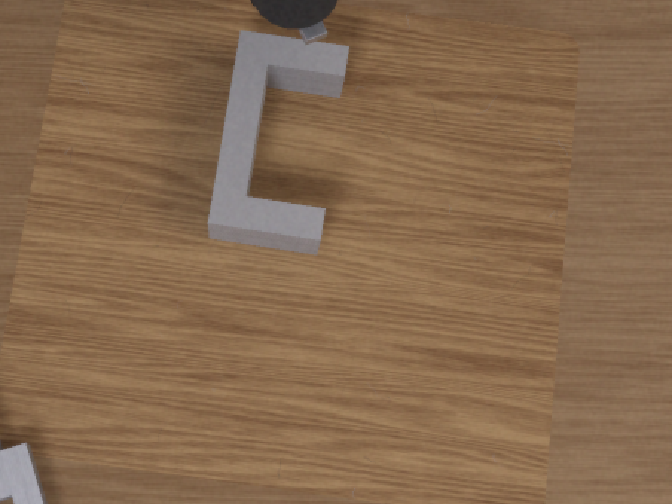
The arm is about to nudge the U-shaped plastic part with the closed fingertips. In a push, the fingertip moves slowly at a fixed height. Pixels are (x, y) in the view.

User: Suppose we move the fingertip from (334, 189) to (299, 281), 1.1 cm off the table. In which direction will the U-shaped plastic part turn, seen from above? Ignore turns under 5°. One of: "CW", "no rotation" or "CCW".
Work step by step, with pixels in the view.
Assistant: In the view, it goes mostly down.
The center of mass is at (264, 140).
The push's line passes right of the center of mass.
Pushing down, right of the center of mass, turns it clockwise.
Answer: CW
